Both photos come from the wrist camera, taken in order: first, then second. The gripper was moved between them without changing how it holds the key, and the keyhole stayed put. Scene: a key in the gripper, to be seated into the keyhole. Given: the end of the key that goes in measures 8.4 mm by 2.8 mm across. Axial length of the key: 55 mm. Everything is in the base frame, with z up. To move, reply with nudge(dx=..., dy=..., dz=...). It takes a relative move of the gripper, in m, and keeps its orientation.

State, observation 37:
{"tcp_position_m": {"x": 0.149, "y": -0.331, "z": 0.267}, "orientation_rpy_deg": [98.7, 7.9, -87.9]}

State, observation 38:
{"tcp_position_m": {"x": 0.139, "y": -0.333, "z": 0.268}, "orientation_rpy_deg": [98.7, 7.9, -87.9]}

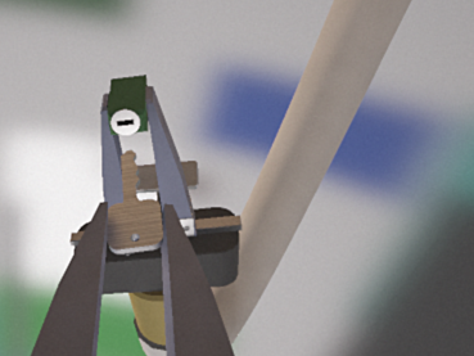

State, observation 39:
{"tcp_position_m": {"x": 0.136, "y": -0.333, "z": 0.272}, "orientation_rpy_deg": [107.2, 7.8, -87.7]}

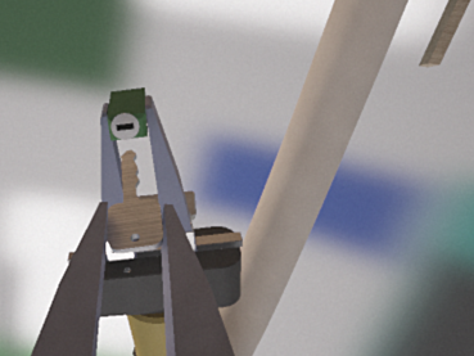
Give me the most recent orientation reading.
[107.2, 7.8, -87.7]
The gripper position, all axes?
{"x": 0.136, "y": -0.333, "z": 0.272}
